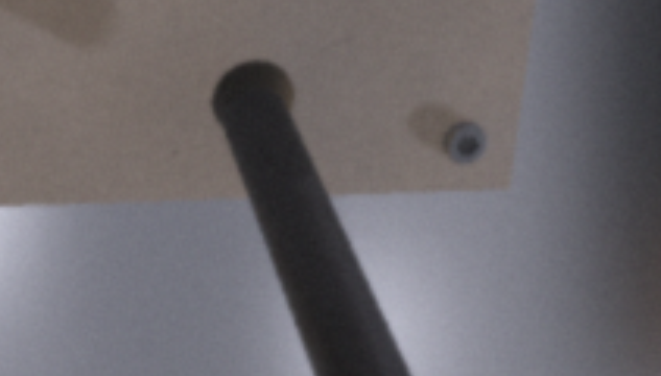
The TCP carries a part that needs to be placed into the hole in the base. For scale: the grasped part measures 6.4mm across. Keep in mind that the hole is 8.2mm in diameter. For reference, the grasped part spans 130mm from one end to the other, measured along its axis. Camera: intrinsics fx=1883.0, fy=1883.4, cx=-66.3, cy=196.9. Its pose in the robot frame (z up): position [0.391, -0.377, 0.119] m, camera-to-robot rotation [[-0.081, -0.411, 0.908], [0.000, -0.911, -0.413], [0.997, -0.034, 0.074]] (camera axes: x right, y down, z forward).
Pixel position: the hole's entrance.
(253, 99)

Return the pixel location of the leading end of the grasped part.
(255, 119)

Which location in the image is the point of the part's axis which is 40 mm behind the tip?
(337, 315)

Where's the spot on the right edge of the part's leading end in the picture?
(289, 119)

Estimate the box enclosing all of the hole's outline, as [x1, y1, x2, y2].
[212, 60, 294, 137]

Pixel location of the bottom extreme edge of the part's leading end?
(253, 150)

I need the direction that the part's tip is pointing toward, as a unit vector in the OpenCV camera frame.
[0.00, -0.41, 0.91]

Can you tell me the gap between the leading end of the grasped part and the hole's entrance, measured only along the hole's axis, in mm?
5 mm

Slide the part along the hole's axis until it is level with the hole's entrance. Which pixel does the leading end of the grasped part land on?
(244, 100)

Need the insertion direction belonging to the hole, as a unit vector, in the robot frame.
[1.00, 0.00, 0.00]

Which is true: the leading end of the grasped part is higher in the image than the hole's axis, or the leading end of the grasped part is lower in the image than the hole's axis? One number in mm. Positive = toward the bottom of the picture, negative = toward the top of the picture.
0

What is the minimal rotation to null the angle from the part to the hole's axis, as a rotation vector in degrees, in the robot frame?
[0, 5, 0]

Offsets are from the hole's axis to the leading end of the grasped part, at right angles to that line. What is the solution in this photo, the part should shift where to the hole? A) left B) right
B

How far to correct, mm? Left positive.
-1 mm

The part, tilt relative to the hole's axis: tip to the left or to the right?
right

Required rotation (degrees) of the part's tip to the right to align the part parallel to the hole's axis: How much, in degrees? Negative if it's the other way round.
-5

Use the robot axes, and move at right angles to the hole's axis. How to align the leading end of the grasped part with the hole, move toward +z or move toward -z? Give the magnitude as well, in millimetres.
+z, 1 mm
